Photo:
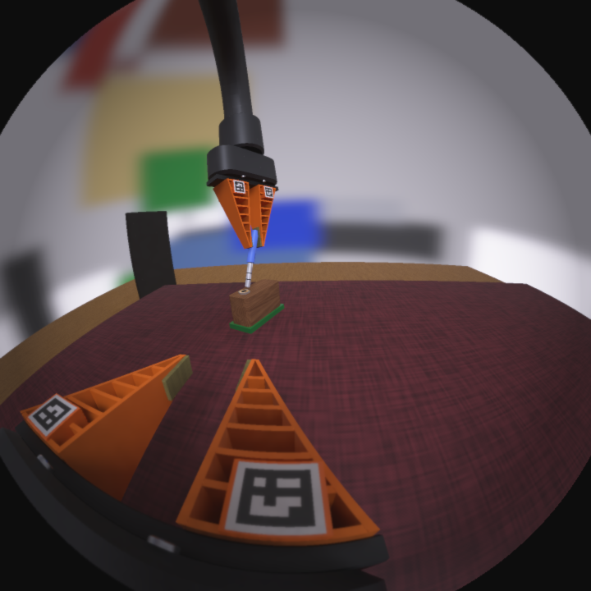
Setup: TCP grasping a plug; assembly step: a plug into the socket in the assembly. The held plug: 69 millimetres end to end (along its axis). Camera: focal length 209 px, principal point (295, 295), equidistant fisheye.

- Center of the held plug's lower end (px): (247, 287)
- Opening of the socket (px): (244, 291)
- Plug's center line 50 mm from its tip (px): (252, 245)
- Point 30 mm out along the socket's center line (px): (241, 266)
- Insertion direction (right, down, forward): [0.04, 0.94, 0.35]
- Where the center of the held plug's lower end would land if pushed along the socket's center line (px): (247, 291)
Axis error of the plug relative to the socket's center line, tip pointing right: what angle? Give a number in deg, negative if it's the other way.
-13
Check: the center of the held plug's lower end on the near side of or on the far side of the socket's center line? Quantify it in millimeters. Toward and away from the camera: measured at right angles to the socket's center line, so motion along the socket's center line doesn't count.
Can't tell exactly from this view: somewhere between 5.0 mm to the near side and 11.0 mm to the far side. A closer look or another angle would help.
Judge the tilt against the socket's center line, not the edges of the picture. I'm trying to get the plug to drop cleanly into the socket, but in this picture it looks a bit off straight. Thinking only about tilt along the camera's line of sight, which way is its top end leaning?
Away from the camera
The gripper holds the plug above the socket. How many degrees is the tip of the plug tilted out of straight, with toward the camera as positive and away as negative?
+16°
